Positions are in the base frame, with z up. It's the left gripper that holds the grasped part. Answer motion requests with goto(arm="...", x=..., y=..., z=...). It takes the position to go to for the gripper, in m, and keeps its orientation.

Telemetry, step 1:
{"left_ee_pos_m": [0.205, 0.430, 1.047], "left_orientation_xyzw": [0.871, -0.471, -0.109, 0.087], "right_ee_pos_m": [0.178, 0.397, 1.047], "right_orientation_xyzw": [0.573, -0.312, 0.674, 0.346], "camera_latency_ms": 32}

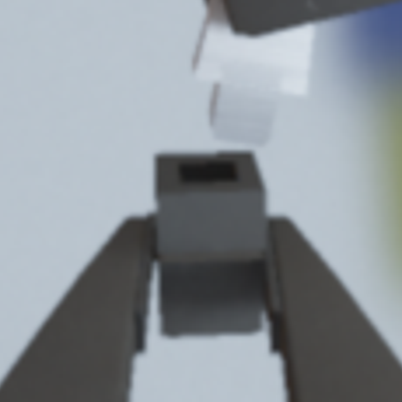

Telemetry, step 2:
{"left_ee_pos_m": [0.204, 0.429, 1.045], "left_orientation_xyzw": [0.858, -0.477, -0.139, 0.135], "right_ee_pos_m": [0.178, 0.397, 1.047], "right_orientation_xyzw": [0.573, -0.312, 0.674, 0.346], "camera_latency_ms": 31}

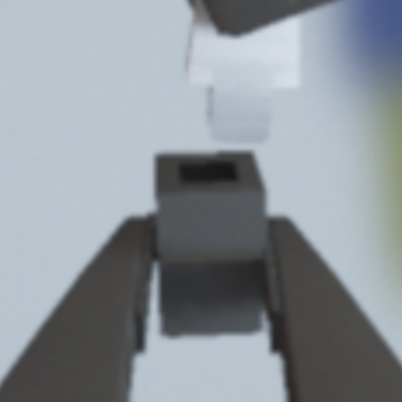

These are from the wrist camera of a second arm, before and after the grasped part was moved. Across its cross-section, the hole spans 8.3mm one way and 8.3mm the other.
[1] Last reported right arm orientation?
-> [0.573, -0.312, 0.674, 0.346]
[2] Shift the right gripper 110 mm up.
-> goto(arm="right", x=0.178, y=0.397, z=1.157)
